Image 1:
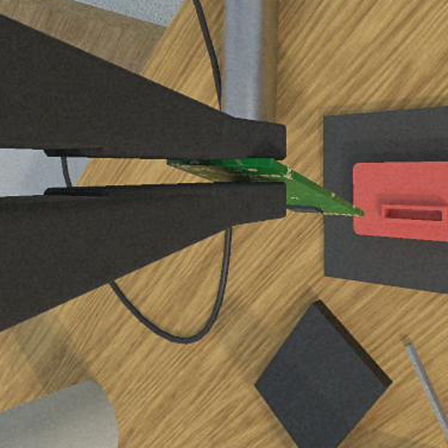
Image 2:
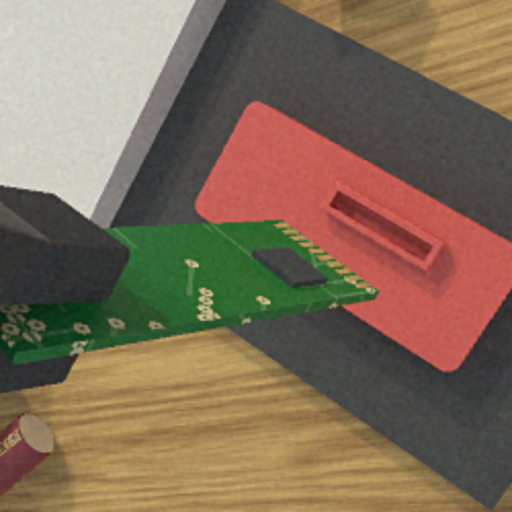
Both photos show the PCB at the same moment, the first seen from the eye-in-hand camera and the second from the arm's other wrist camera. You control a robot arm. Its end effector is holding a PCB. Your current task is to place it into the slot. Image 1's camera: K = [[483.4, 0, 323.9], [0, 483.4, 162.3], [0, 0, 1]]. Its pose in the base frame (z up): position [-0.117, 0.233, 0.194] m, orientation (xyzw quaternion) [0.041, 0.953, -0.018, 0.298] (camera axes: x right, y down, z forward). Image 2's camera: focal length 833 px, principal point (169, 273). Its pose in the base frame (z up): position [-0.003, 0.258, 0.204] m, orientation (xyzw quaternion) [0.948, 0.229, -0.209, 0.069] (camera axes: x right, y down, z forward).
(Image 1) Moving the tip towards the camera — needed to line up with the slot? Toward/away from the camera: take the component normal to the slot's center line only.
Yes

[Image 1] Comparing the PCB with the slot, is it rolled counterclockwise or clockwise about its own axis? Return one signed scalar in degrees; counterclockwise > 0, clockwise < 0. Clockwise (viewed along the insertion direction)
0

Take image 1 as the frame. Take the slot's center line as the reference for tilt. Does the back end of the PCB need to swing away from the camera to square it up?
Yes

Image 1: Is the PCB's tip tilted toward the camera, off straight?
No.

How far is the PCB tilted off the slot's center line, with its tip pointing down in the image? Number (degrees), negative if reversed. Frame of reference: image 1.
9

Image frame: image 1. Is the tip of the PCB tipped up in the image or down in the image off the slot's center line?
Down

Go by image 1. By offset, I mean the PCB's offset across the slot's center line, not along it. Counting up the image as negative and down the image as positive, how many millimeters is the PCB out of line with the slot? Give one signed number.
-5 mm

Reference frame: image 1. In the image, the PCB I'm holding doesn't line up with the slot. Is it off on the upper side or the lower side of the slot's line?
upper
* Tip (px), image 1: (329, 211)
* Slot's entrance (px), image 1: (412, 214)
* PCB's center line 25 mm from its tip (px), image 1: (300, 198)
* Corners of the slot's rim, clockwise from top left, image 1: (384, 208), (442, 210), (442, 221), (384, 218)
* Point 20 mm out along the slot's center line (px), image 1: (388, 218)
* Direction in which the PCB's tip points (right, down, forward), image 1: [0.31, 0.23, 0.92]
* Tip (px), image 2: (327, 258)
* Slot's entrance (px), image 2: (379, 225)
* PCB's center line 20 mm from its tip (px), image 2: (247, 266)
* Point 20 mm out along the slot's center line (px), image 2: (359, 223)
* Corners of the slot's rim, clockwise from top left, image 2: (337, 189), (433, 246), (423, 262), (328, 205)
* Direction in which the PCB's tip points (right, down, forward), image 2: [0.71, -0.07, 0.70]
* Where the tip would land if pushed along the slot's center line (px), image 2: (386, 253)
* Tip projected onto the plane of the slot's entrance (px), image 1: (401, 202)
